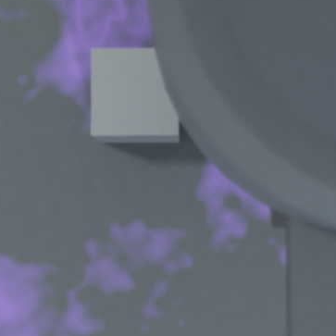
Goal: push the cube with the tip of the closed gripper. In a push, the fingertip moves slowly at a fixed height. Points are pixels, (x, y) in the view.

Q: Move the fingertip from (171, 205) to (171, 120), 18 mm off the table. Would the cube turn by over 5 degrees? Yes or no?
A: Yes
